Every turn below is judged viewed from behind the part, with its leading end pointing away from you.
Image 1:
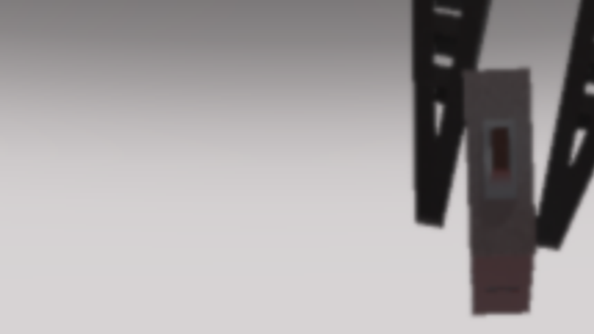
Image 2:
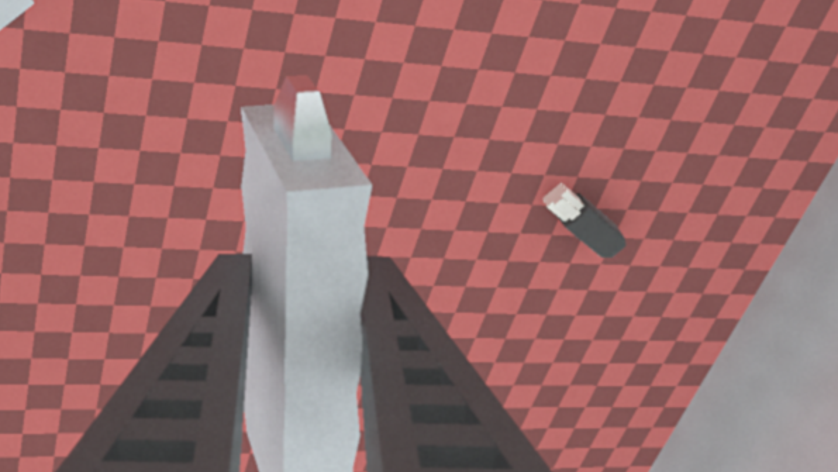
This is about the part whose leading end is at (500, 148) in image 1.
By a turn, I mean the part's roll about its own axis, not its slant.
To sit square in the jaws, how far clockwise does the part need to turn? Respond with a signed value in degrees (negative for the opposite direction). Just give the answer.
-13
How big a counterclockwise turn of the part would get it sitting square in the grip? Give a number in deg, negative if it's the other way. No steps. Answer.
13
